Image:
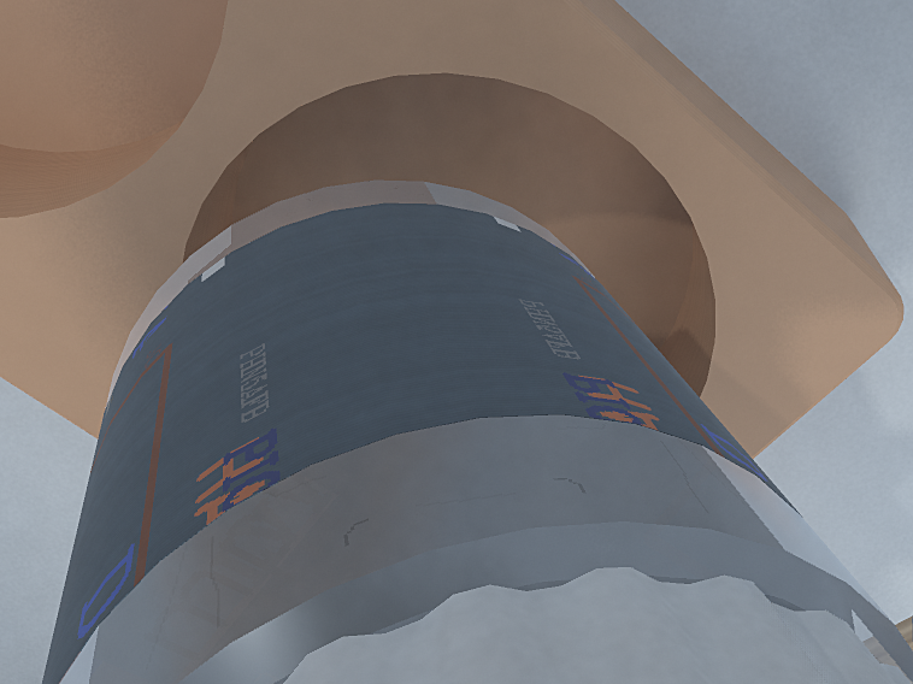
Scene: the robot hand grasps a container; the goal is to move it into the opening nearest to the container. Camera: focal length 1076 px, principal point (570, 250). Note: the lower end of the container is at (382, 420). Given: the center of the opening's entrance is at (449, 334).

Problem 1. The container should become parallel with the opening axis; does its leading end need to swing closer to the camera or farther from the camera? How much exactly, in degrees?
8 deg closer
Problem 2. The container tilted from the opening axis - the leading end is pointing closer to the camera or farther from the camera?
Farther
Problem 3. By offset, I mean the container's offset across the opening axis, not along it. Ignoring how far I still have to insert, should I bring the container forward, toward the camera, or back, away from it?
I should bring it forward.
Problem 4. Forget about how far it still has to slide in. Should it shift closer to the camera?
Yes
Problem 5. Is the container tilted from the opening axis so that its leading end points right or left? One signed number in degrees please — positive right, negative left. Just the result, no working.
-14
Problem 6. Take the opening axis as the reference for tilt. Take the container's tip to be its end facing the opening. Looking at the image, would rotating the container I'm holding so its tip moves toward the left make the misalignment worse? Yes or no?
Yes
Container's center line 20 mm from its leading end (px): (406, 510)
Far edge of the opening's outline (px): (401, 541)
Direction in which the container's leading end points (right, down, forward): [-0.28, -0.33, 0.90]
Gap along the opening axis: 10 mm
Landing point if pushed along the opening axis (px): (393, 376)
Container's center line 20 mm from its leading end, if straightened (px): (355, 526)
